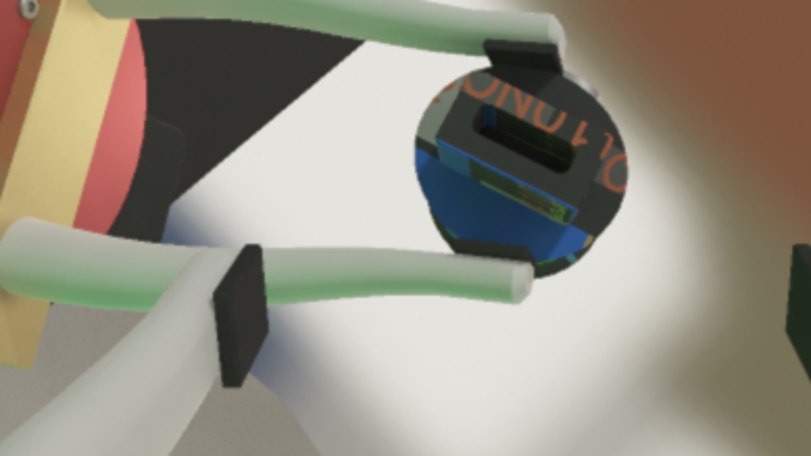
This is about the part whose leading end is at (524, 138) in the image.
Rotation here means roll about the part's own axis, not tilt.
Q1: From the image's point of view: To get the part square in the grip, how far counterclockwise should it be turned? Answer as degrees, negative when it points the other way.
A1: 18.6
